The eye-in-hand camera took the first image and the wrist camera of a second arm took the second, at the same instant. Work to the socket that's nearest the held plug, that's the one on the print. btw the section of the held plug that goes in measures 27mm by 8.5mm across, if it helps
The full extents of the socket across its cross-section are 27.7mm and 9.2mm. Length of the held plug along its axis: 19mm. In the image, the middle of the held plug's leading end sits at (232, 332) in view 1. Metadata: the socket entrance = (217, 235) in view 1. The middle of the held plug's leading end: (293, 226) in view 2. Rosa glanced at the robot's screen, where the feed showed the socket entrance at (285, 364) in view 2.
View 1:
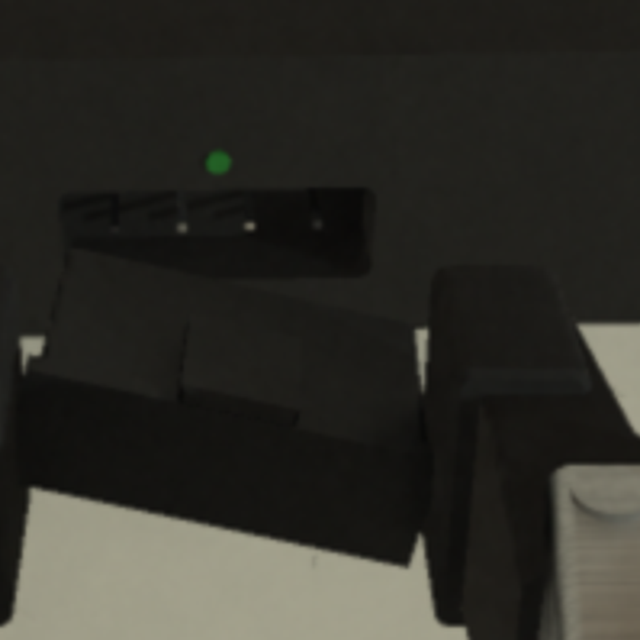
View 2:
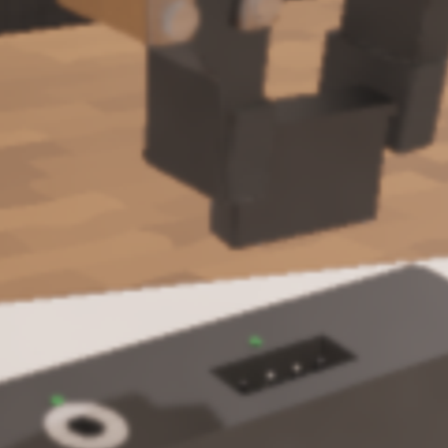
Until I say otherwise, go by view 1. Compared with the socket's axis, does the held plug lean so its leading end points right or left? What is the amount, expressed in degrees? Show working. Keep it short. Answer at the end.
Leading end at (232, 332)
10 mm back along its center line: (227, 399)
If it were straight, that would be at (239, 410)
The difference has a component of 11.4 px left
At about 13.97 px/mm, that's 11.4 / 13.97 = 0.8 mm
Its back end leans asin(0.8 / 10) = 5° that way, so its leading end points right
So: right, 5 degrees
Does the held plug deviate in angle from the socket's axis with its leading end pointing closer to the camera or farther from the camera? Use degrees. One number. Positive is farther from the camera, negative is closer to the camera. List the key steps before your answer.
If it were straight, the held plug would be seen about 34° from end-on
It's seen about 29° from end-on
Its back end leans 34 - 29 = 5° closer to the camera, so its leading end points farther from the camera
So: 5
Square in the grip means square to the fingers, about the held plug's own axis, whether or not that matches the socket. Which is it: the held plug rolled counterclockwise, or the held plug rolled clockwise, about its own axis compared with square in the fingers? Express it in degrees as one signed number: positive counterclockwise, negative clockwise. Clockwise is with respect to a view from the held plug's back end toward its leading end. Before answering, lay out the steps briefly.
Across its leading end, its midline runs from (58, 293) to (403, 370)
Square in the fingers, that would run from (55, 328) to (409, 336)
So it's rolled about 13° clockwise
So: -13
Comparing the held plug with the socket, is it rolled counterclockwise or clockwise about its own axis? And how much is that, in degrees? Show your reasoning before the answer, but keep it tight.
Across its leading end, its midline runs from (58, 293) to (403, 370)
Matched to the socket, that would run from (55, 328) to (409, 337)
So it's rolled about 13° clockwise
So: clockwise, 13 degrees
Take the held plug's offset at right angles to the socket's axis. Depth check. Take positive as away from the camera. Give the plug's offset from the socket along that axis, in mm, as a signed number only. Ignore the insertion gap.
-5.1
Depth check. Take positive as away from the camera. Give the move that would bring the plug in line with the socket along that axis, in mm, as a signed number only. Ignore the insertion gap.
+5.1
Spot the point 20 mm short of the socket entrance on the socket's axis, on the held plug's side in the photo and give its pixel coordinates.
(229, 366)
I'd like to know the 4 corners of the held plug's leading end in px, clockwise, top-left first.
(68, 244), (418, 323), (388, 417), (48, 342)
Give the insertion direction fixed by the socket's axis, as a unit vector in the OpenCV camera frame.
[-0.06, -0.57, 0.82]
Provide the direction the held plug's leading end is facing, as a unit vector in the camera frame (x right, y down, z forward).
[0.03, -0.49, 0.87]
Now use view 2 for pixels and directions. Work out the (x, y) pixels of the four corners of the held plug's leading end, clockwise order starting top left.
(206, 231), (350, 201), (378, 221), (232, 252)
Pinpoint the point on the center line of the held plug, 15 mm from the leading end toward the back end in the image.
(300, 135)
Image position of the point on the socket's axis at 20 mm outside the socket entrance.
(310, 256)
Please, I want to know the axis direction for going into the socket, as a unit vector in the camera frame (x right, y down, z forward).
[-0.12, 0.77, 0.63]
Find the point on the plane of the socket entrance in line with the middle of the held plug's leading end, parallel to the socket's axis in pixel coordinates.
(265, 349)
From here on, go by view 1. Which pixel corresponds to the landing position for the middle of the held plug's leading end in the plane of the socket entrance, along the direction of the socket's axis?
(218, 184)
